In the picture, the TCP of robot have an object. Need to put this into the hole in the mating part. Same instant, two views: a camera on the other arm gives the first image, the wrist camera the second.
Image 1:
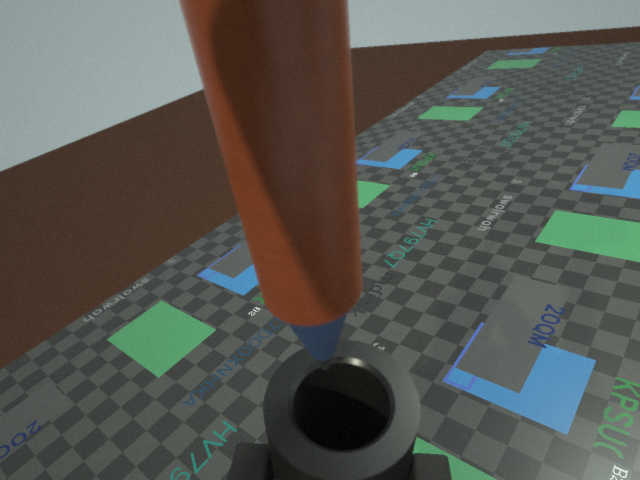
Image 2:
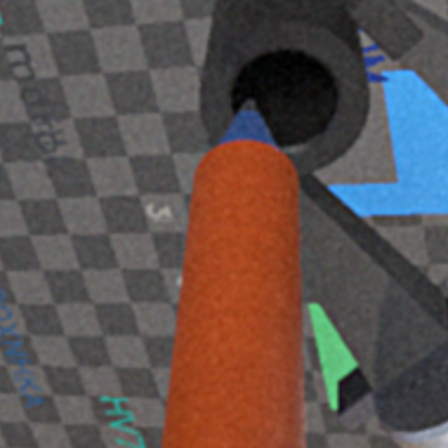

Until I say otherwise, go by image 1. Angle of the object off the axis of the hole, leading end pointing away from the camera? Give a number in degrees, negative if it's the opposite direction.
+4
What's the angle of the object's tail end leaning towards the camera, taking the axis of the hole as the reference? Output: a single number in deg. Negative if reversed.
+4
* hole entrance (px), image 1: [341, 400]
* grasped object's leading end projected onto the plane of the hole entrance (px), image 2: [250, 95]
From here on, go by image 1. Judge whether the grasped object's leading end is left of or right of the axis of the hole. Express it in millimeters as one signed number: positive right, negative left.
-3.3
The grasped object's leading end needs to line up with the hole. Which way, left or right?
right
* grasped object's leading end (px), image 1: [325, 367]
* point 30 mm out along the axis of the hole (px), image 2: [284, 179]
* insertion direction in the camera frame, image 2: [0.05, -0.45, 0.89]
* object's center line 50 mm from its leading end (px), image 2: [241, 280]
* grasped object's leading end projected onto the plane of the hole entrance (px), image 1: [325, 377]
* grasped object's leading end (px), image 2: [249, 104]
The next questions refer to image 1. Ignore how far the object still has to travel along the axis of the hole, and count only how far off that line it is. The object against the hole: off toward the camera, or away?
away
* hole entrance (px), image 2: [284, 101]
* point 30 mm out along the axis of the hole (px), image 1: [342, 297]
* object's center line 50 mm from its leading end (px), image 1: [292, 166]
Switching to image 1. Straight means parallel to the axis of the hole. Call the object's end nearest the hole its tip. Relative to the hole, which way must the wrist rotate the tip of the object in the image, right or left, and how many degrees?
Left, 4 degrees
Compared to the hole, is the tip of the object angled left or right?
Right.
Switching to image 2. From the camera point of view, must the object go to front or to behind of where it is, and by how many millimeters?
To behind, 1.0 mm
